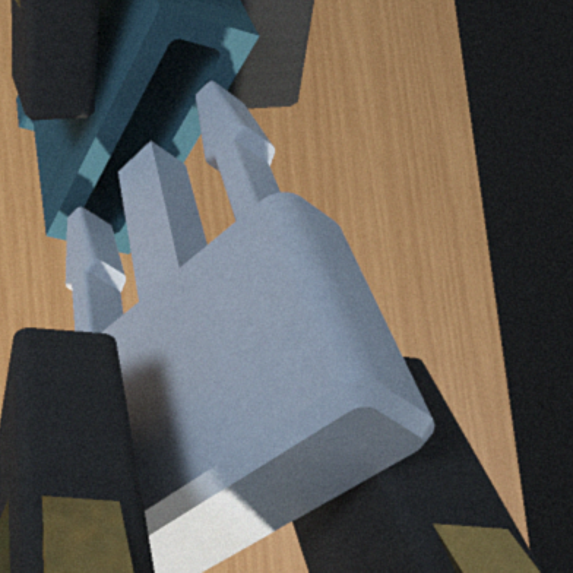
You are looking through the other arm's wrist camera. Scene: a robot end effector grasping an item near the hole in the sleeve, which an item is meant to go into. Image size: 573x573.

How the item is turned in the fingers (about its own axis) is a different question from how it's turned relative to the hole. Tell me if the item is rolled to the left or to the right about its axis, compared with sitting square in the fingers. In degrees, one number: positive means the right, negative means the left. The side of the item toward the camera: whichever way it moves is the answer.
31.0
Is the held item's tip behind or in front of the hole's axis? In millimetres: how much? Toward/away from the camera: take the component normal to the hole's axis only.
2.5 mm behind
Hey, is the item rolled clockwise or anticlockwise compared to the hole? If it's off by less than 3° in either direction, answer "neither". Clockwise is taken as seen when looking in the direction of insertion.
clockwise
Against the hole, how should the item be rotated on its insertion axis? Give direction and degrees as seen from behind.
Anticlockwise 18.7°
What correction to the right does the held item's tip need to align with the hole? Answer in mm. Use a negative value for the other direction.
-0.3
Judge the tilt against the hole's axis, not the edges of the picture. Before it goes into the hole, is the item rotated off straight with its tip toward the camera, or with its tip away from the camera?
It's rotated with its tip away from the camera.
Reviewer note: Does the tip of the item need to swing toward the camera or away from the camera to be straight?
The tip needs to swing 4.4° toward the camera.
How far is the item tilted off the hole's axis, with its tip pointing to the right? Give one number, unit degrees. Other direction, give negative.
2.1
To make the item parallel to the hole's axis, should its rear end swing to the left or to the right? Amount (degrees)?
2.1° right
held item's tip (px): (151, 165)
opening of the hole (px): (142, 145)
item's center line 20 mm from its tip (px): (179, 299)
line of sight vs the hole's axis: 38.8°
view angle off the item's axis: 36.0°
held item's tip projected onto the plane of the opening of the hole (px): (150, 161)
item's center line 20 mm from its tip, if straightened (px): (191, 309)
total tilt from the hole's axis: 4.9°
